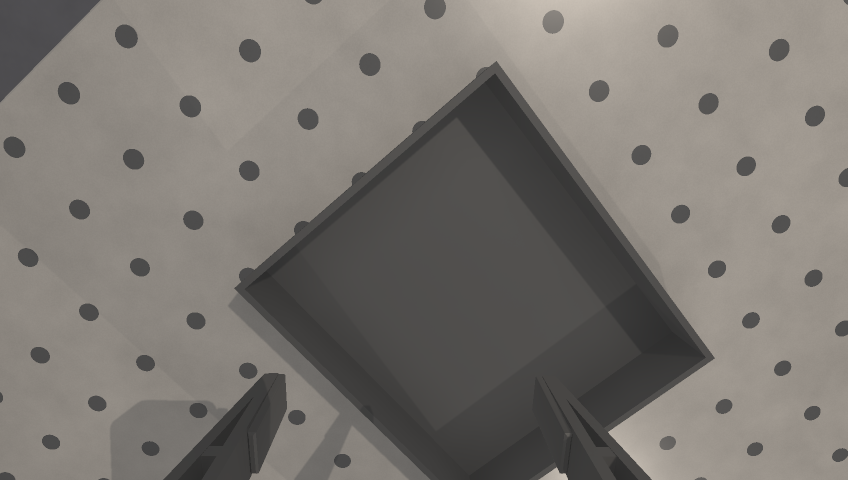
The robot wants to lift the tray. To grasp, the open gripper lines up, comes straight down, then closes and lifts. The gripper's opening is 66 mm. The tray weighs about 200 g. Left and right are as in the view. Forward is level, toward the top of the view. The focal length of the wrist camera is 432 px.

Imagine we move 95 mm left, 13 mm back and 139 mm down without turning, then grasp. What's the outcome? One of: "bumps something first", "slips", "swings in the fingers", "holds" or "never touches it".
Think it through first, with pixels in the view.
Open fingertips: [188, 272] and [303, 274]
Their height above the table: 19 mm
Way in: clear.
The fingers overlap it by 17 mm from their tips.
Width at the pads: 10 mm
Once gripped, the pads press on it about 20° from head-on.
Weight: about 200 g
Center of mass: [477, 306], 134 mm horizontally from the middle of where it's gripped
The pads can hold that.
Answer: holds

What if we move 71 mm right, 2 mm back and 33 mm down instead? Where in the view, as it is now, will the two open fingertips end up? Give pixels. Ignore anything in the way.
[521, 337] and [707, 339]

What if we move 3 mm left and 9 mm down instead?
[283, 372] and [513, 374]

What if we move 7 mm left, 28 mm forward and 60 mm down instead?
[305, 234] and [476, 238]

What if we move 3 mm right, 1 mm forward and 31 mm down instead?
[321, 333] and [518, 336]
